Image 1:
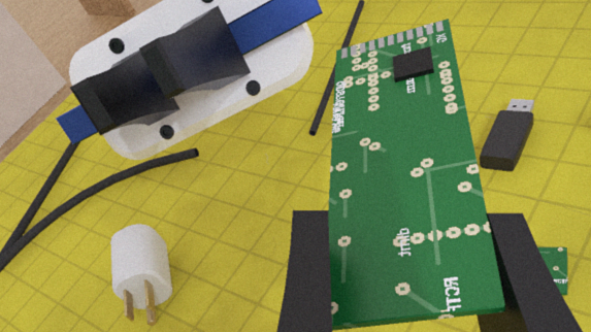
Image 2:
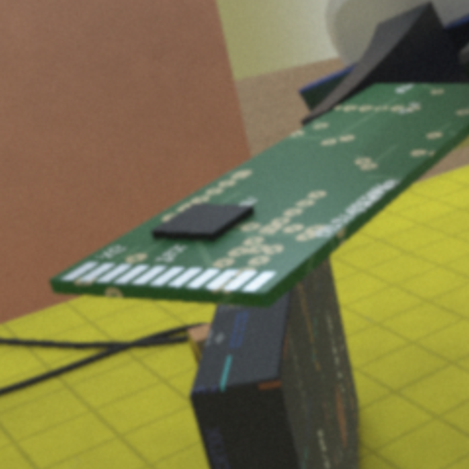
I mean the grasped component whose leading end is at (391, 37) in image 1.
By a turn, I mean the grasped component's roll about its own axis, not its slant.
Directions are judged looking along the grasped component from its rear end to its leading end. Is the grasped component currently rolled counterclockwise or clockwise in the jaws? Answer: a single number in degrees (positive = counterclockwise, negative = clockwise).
20
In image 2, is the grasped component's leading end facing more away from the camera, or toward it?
toward
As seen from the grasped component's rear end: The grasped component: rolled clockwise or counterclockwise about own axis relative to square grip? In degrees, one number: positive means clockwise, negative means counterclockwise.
-20
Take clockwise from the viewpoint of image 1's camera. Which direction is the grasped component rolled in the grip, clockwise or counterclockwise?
counterclockwise
